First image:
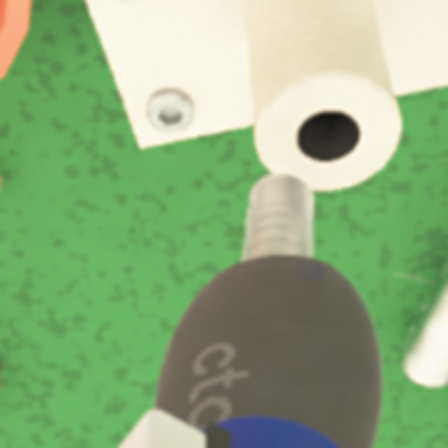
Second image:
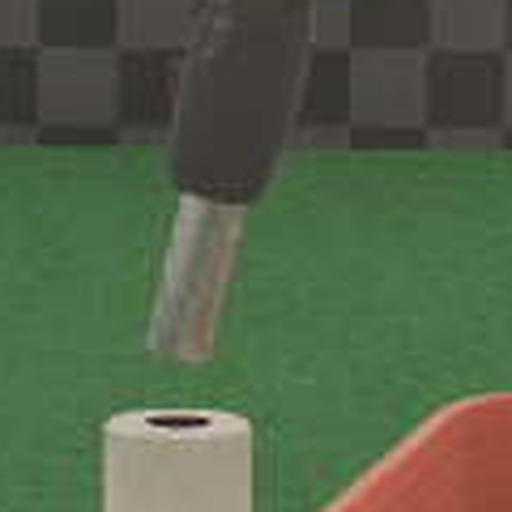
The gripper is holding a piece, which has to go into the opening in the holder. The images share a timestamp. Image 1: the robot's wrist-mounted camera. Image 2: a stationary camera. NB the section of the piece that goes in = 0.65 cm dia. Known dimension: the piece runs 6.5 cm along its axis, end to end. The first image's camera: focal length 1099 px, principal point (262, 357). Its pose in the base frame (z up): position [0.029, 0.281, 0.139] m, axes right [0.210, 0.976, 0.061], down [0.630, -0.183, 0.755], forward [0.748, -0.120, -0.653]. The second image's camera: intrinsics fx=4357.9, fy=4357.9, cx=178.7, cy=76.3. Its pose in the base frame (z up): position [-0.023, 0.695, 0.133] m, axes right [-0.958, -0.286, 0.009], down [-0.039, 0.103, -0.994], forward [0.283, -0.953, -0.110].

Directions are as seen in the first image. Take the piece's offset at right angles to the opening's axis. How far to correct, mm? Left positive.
-5.5 mm
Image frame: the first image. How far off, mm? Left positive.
5.5 mm
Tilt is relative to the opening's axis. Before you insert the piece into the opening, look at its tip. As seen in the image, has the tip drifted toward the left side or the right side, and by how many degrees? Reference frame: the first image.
The right side, 5 degrees
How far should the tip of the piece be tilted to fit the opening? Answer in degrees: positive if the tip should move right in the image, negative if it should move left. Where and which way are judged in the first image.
-5°
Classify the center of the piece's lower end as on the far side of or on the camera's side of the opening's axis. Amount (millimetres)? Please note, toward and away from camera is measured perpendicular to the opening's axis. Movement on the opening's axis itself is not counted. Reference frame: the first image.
far side, 2.5 mm
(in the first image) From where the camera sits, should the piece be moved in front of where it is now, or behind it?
in front
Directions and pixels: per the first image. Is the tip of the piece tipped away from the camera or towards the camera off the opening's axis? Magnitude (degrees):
away, 12°
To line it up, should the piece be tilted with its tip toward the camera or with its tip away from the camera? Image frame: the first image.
Tilt it 12° with its tip toward the camera.
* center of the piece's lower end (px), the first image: (281, 200)
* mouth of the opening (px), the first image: (328, 136)
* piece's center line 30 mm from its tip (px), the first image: (268, 389)
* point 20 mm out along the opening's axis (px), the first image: (350, 275)
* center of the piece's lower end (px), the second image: (175, 355)
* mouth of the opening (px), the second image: (178, 421)
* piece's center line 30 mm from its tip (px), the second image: (245, 72)
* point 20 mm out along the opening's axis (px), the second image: (180, 226)
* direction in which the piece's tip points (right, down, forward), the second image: [-0.24, 0.97, 0.11]
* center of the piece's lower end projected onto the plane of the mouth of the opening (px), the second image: (175, 410)
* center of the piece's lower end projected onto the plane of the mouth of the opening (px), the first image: (277, 163)
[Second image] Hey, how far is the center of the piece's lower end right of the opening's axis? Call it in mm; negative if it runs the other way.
-0.4
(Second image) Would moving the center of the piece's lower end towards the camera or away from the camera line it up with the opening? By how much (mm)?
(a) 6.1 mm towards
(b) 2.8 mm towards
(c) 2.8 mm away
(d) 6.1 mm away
a
